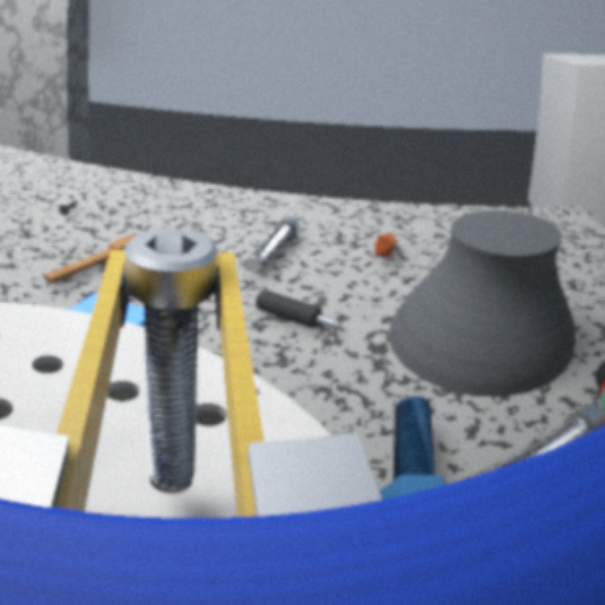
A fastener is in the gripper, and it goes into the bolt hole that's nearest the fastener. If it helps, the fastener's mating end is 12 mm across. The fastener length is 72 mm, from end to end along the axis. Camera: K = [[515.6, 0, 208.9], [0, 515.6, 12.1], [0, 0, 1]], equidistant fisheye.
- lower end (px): (172, 472)
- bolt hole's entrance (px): (171, 478)
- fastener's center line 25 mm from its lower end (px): (171, 411)
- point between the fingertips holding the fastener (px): (172, 272)
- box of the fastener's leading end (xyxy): [150, 458, 194, 488]
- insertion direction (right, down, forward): [-0.02, 1.00, 0.00]
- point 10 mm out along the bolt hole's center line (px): (170, 458)
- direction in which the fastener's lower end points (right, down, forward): [-0.03, 1.00, 0.00]
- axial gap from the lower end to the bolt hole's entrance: 13.4 mm
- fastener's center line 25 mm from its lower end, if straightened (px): (170, 411)
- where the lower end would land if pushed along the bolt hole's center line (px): (173, 499)
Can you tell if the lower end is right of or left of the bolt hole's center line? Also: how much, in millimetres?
0.4 mm right
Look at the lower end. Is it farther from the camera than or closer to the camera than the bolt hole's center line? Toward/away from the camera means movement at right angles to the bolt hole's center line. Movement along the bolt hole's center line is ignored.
closer
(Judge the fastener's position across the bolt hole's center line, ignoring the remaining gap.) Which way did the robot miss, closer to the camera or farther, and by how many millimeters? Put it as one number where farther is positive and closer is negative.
-8.5 mm
